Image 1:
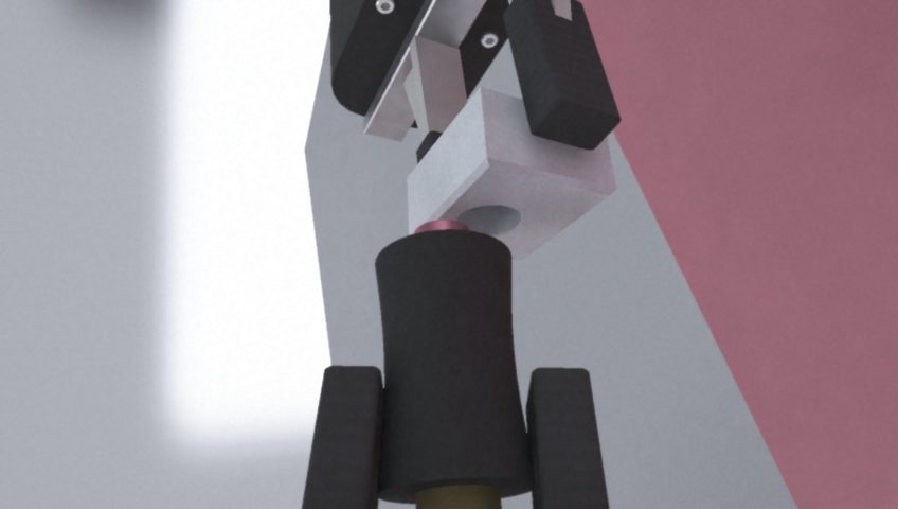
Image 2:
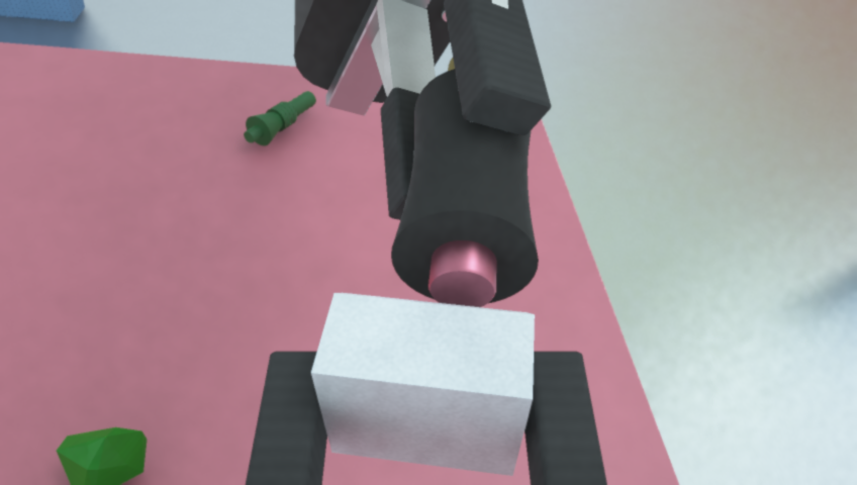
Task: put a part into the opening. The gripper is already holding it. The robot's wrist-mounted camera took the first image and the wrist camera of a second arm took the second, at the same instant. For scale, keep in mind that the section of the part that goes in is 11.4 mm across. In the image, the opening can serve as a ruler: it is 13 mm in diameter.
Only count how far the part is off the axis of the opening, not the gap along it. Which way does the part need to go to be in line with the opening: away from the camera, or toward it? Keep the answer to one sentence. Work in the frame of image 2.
It needs to go away from the camera.

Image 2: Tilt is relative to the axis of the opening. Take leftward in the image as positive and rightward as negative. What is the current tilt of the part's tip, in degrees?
-3°

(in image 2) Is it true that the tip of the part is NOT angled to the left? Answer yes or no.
yes
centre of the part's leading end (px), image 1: (441, 234)
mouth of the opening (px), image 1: (488, 222)
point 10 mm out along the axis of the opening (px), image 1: (492, 268)
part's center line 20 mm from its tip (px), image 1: (447, 331)
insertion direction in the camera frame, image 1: [-0.05, -0.90, 0.43]
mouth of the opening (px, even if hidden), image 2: (445, 337)
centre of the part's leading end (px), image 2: (462, 291)
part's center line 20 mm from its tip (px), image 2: (467, 206)
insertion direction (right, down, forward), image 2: [-0.13, 0.73, -0.67]
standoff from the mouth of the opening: 3.3 mm
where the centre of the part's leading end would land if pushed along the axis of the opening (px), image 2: (460, 307)
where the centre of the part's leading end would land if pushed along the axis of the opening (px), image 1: (440, 218)
